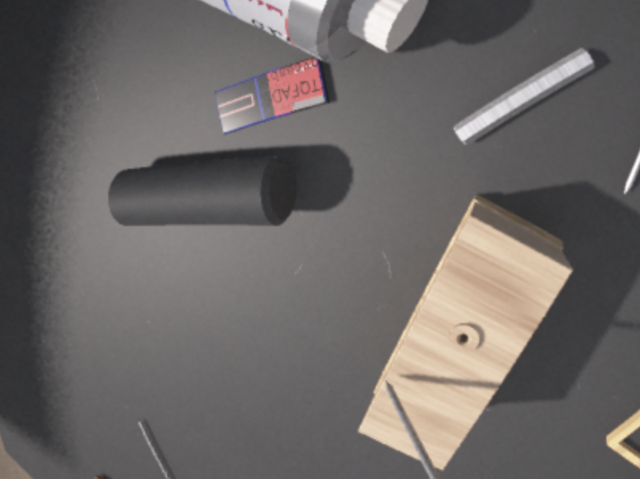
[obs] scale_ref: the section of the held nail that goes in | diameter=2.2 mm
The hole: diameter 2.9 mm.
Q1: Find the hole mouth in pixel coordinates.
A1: (463,339)
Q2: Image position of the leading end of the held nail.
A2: (386,380)
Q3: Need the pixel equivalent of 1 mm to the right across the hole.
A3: 3.7
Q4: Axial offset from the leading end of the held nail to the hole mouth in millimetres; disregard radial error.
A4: 1.2 mm
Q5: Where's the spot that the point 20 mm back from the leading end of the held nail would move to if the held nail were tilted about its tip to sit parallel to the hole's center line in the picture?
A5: (368,420)
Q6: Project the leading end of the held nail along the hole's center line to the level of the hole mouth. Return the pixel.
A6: (386,378)
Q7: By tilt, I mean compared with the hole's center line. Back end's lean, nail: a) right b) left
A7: a
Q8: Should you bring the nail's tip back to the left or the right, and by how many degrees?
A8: The right, 33.8°
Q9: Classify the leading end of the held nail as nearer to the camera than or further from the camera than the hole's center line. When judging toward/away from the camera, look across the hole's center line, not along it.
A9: Further
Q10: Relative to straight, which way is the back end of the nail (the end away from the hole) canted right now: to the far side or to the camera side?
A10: Far side
